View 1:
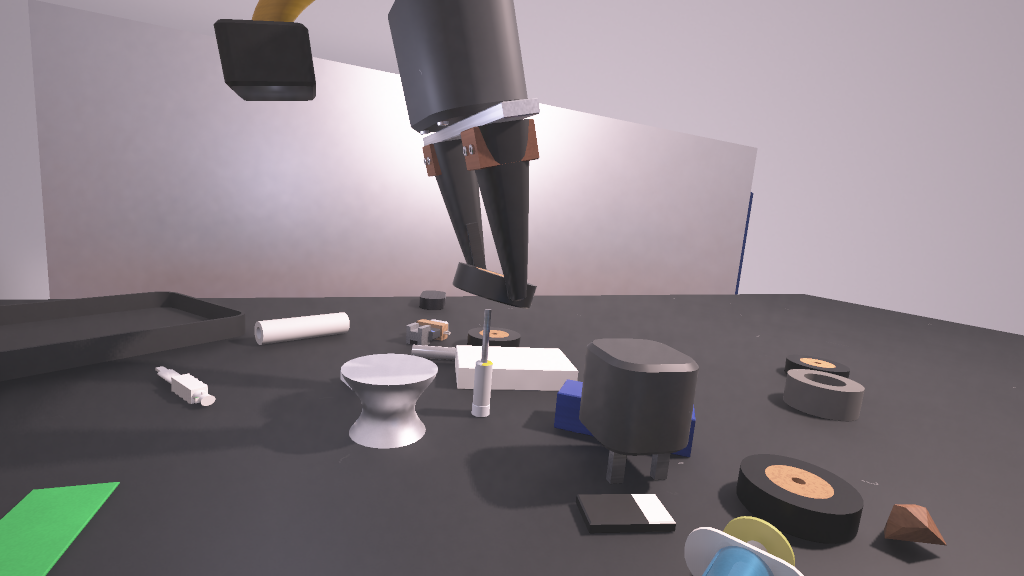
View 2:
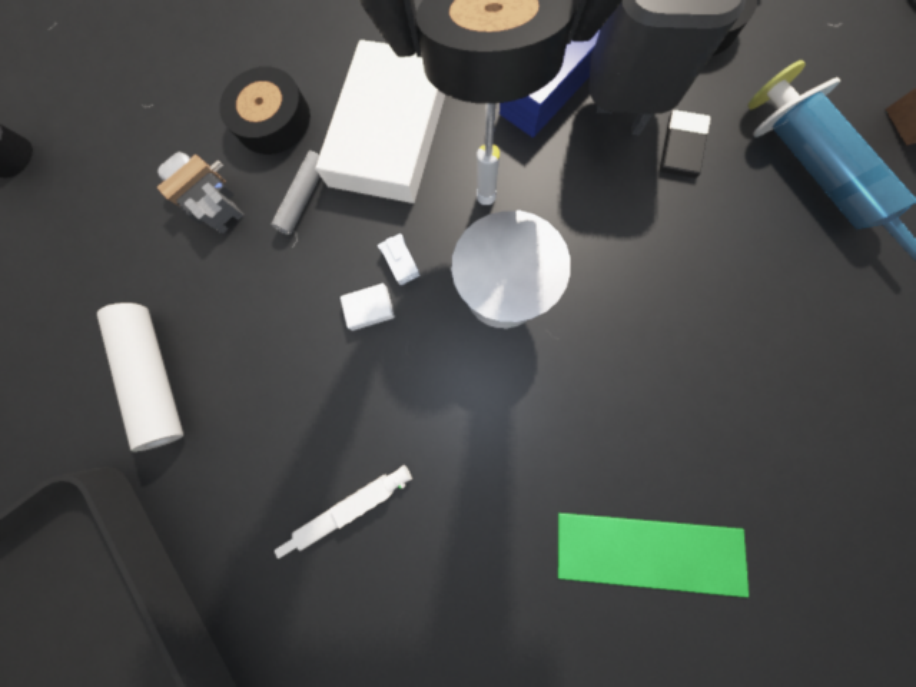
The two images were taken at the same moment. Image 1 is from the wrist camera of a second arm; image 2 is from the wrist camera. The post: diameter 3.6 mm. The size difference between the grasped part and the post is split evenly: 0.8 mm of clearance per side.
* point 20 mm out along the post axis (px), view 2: (494, 17)
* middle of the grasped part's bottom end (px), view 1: (491, 296)
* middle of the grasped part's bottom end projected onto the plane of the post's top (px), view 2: (491, 83)
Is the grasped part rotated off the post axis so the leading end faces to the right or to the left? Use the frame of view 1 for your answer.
left
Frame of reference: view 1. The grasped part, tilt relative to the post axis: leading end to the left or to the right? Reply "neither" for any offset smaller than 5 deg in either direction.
left
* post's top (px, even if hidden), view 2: (491, 86)
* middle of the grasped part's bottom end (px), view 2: (492, 62)
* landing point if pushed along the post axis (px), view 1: (490, 309)
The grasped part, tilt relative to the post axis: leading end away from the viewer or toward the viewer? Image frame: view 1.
toward
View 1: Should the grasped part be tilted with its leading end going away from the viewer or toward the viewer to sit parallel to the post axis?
away
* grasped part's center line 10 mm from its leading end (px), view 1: (496, 279)
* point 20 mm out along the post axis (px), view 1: (490, 273)
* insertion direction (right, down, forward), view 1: [-0.08, 0.98, 0.16]
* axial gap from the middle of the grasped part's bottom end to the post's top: 7.1 mm
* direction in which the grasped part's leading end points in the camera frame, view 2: [0.07, 0.40, 0.92]
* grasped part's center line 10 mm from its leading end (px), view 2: (493, 20)
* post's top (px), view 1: (488, 309)
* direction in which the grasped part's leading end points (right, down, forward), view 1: [-0.30, 0.95, 0.05]
